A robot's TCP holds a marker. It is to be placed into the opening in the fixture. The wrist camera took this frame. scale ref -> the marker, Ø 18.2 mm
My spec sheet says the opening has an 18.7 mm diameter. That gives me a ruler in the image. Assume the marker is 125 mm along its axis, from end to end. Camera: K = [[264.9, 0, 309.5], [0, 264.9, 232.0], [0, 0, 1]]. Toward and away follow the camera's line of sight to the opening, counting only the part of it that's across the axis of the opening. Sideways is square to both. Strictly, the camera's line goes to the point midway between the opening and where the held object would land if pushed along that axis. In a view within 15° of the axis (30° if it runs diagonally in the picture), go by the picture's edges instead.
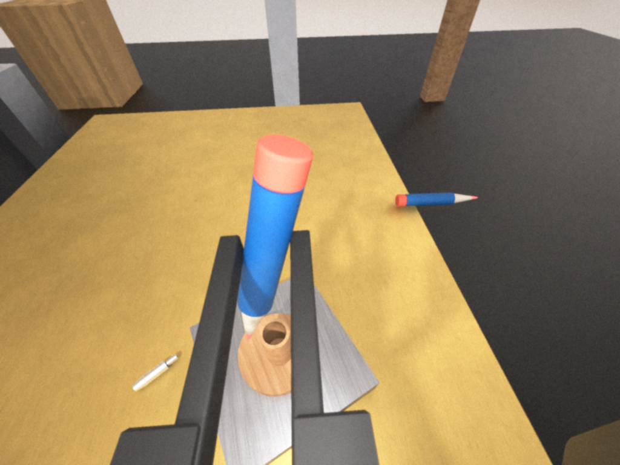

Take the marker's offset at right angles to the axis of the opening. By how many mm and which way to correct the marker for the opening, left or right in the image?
17 mm right

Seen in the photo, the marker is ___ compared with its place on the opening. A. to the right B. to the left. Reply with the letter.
B

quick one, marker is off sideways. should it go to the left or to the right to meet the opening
to the right

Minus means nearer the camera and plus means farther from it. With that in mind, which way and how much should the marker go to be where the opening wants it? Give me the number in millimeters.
+14 mm

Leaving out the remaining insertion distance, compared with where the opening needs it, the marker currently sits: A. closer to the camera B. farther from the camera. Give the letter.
A

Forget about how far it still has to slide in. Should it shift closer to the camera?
No

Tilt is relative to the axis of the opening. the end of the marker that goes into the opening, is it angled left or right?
left

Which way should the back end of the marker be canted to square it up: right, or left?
It should be canted left.
